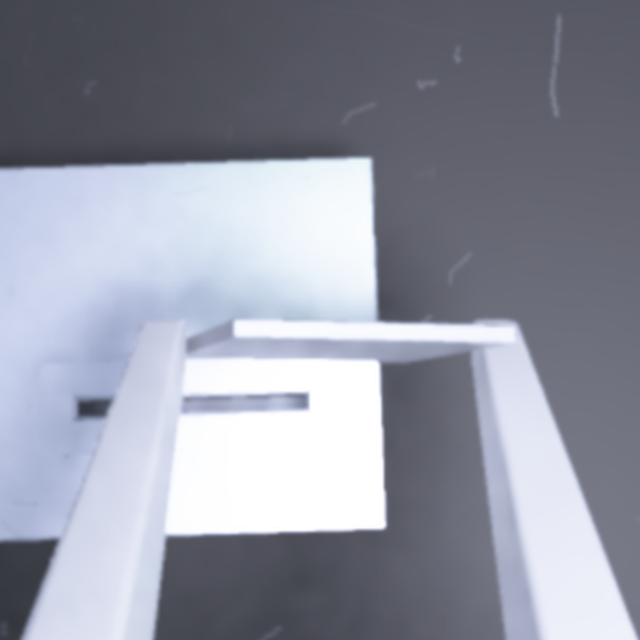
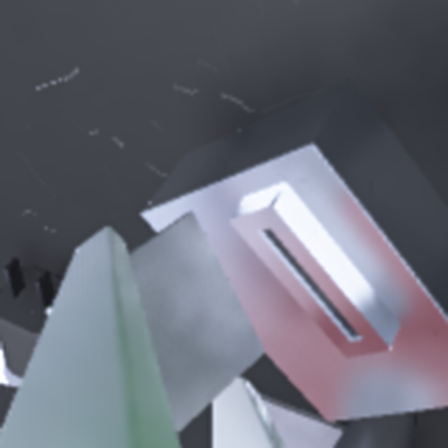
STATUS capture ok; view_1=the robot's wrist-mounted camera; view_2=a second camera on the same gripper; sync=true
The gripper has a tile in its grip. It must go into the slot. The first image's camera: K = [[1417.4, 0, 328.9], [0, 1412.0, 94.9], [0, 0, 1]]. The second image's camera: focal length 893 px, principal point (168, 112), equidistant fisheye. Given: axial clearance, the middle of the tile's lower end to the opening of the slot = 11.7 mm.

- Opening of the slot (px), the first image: (192, 404)
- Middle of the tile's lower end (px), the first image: (289, 353)
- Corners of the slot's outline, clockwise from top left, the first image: (76, 400), (307, 393), (307, 409), (76, 416)
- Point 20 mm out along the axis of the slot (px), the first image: (178, 401)
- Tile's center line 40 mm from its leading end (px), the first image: (376, 332)
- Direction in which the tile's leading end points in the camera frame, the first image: [-0.28, 0.23, 0.93]
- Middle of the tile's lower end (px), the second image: (227, 282)
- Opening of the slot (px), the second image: (311, 287)
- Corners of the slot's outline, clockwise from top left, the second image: (261, 232), (268, 230), (359, 337), (351, 339)
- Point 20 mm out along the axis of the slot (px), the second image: (275, 355)
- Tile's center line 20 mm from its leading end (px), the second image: (166, 331)
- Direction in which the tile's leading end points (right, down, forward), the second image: [0.63, -0.35, 0.70]
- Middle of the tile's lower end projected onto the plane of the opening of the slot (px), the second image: (250, 245)
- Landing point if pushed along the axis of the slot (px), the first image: (291, 358)
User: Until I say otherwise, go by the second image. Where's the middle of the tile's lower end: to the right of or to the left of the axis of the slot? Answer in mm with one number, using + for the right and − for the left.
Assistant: -16.2
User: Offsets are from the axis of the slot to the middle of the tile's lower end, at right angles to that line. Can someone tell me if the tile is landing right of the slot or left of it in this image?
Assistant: It's landing left of it.
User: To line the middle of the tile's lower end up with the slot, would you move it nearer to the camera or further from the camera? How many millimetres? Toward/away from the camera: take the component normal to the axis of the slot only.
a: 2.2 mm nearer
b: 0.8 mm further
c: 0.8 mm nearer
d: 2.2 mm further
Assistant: d
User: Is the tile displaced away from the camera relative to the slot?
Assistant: No
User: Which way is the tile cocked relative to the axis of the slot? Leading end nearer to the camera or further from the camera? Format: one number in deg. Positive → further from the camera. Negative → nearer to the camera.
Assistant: +8.5
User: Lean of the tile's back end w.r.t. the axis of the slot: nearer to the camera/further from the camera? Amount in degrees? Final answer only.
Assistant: Nearer, 8.5 degrees
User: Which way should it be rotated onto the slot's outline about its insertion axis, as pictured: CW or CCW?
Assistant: CCW
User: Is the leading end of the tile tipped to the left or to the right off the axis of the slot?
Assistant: Right
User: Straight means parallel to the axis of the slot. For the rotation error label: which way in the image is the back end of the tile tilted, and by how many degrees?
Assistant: Left, 13.6°
